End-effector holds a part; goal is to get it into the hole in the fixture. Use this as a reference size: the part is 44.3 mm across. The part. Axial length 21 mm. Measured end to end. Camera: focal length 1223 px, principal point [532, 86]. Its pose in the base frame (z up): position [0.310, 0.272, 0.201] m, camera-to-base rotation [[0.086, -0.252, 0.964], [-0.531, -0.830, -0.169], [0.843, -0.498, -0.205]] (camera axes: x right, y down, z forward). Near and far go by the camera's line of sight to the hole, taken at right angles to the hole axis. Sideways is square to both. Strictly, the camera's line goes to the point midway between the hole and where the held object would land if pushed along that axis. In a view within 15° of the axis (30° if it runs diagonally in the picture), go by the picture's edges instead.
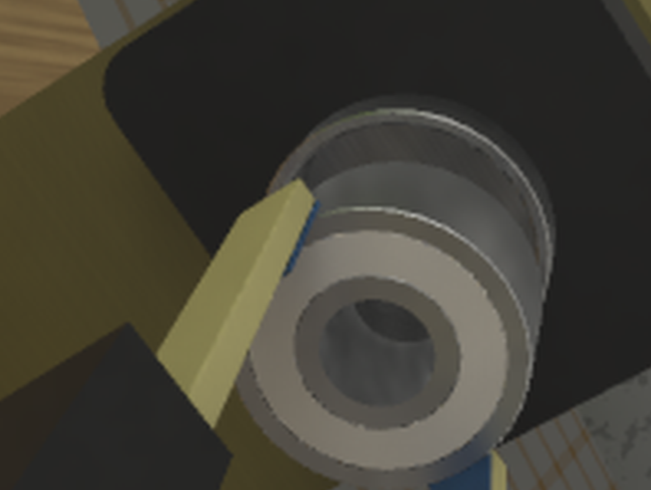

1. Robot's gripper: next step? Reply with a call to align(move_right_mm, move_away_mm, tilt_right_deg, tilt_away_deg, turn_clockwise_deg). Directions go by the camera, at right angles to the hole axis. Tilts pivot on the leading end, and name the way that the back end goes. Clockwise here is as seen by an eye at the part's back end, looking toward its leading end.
align(-3.1, -0.9, 0, 0, 0)

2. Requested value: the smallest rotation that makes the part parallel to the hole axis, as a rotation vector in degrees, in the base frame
[0, 0, 0]

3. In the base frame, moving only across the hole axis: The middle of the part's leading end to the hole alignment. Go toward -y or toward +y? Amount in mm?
3.1 mm +y

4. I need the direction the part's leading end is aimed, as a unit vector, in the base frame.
[1.00, 0.00, 0.00]

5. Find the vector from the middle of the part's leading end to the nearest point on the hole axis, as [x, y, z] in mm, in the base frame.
[0.0, 3.1, -0.9]

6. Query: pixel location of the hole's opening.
[402, 253]

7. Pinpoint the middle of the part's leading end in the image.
[404, 294]

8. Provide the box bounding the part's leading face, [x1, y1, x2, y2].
[268, 162, 542, 418]

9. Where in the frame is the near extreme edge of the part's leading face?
[460, 176]

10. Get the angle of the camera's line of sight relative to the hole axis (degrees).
24.9

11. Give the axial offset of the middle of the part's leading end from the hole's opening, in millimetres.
11.6

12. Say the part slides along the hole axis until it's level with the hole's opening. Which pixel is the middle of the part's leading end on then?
[417, 265]

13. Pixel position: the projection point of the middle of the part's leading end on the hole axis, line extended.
[388, 281]
